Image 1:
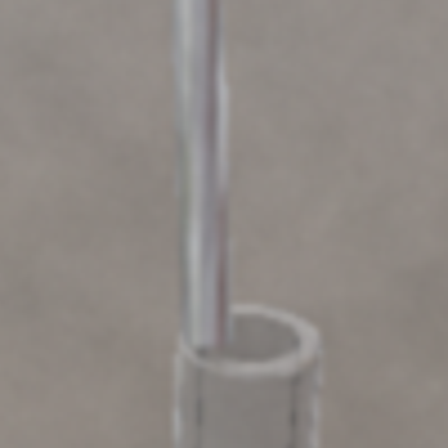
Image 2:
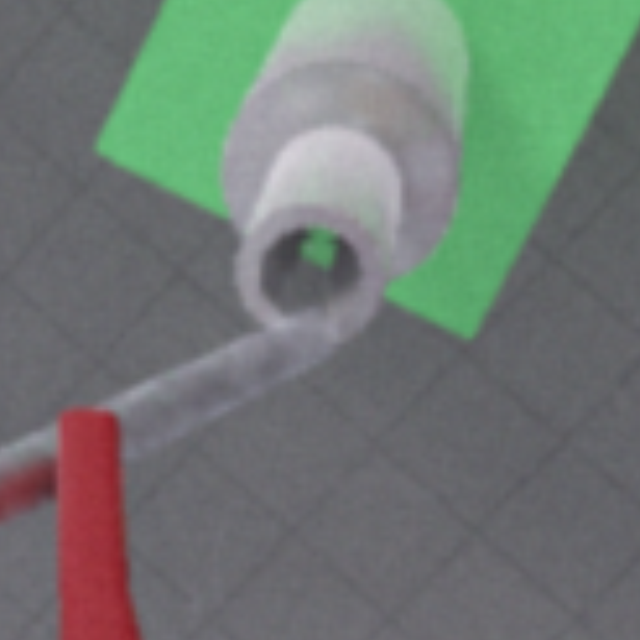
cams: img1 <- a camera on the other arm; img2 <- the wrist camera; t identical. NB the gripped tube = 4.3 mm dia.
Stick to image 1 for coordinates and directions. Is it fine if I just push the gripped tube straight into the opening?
No. Tilt the gripped tube's back end 4.4 degrees to the right and 16.2 degrees nearer to the camera, pivoting on its tip. Shift the gripped tube 3.7 mm to the right and 3.0 mm further from the camera. Then push it straight in.
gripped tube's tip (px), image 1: (207, 342)
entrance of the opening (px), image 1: (250, 337)
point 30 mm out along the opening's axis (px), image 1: (268, 19)
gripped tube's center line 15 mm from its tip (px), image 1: (202, 170)
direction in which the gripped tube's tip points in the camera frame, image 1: [0.05, 0.97, 0.24]
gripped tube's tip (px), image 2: (314, 335)
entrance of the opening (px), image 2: (310, 276)
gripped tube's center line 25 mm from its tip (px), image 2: (197, 392)
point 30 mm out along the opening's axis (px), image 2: (279, 387)
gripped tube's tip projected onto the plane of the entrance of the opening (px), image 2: (315, 331)
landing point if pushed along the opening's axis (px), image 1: (207, 353)
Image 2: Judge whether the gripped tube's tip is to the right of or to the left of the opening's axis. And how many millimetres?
1.5 mm right
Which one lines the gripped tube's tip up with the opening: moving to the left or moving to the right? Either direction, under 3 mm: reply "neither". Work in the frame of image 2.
neither
